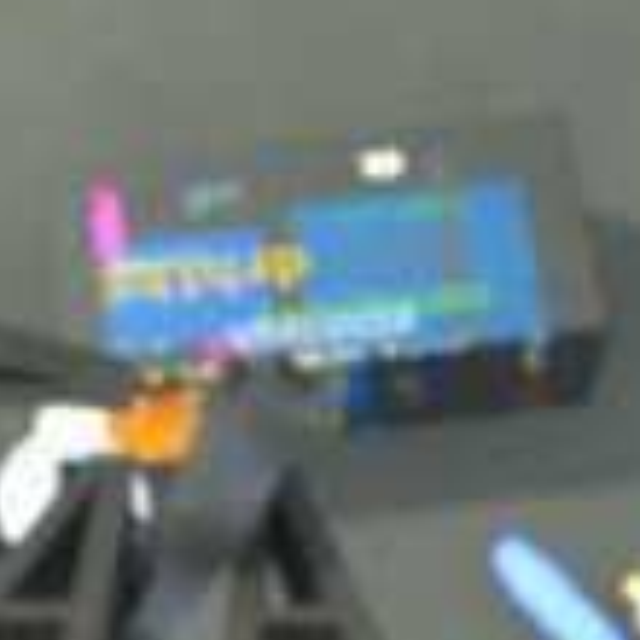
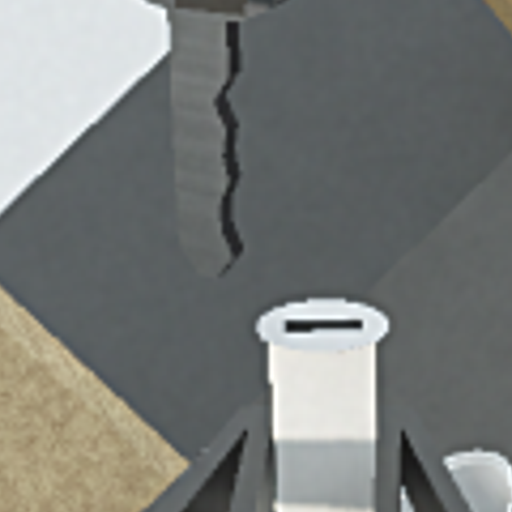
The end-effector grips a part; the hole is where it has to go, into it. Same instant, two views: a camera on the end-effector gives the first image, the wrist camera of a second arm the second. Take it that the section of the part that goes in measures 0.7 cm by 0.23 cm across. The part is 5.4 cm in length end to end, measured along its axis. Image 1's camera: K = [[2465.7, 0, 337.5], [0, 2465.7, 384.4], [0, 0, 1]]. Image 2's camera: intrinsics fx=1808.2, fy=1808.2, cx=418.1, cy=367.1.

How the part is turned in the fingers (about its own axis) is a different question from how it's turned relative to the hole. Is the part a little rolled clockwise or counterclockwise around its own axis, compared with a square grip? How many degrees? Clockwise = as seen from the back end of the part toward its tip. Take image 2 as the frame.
clockwise, 32 deg
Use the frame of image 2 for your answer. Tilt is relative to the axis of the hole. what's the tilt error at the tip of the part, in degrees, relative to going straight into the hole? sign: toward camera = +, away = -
-5°
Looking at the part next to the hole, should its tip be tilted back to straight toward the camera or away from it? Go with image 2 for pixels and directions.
Its tip should be tilted back toward the camera.
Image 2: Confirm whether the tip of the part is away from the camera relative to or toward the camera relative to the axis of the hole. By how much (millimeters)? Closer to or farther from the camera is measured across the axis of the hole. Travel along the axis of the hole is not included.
away, 13.8 mm
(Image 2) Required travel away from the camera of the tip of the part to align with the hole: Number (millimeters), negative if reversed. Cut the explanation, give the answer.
-13.8
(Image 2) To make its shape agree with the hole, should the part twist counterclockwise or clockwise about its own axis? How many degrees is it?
counterclockwise, 32 deg
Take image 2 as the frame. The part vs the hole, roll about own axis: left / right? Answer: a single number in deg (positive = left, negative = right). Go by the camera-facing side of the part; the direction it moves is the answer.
32
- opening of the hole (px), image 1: [71, 499]
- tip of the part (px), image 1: [224, 380]
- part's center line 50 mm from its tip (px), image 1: [195, 553]
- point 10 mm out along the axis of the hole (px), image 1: [68, 531]
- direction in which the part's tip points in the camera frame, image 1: [-0.01, -0.24, 0.97]
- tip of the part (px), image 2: [213, 272]
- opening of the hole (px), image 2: [323, 325]
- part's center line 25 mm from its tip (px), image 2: [204, 43]
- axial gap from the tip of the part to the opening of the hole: 0.6 mm
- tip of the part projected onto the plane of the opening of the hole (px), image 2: [214, 278]
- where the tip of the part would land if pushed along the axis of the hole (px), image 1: [224, 379]
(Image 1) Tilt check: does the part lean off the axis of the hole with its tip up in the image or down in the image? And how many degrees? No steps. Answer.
0 deg
